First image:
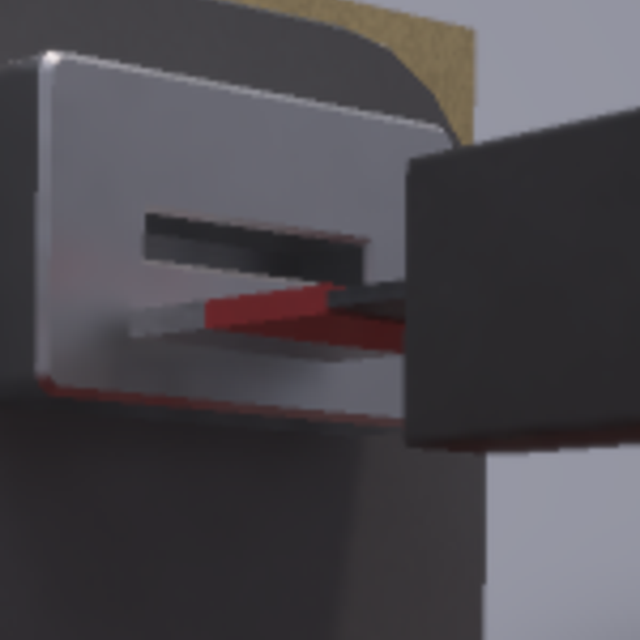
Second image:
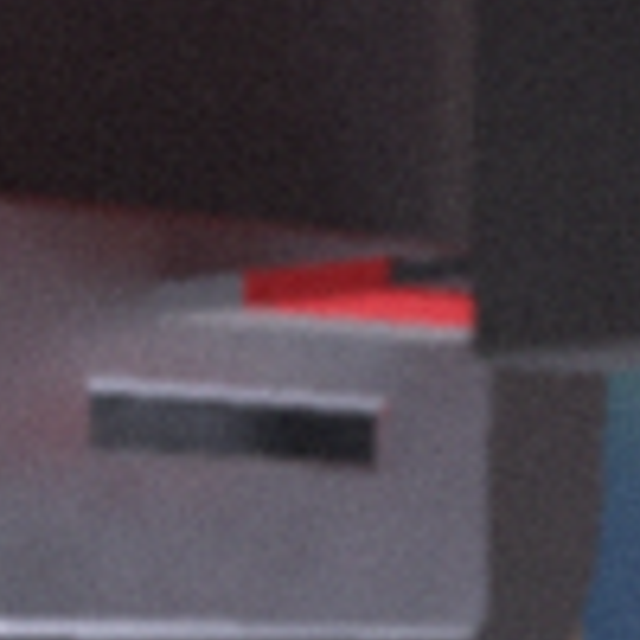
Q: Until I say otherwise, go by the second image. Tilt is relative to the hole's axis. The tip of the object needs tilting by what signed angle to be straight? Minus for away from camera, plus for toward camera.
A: +2°

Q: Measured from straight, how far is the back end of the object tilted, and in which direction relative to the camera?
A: 2°, toward the camera

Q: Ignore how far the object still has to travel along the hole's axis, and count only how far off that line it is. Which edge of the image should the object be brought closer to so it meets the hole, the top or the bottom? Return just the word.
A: bottom

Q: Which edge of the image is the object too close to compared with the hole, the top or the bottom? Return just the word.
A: top

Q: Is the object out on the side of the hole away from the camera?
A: Yes

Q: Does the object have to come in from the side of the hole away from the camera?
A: Yes

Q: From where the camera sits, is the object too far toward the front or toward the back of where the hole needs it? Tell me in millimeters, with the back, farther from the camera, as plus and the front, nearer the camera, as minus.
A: +2.7 mm
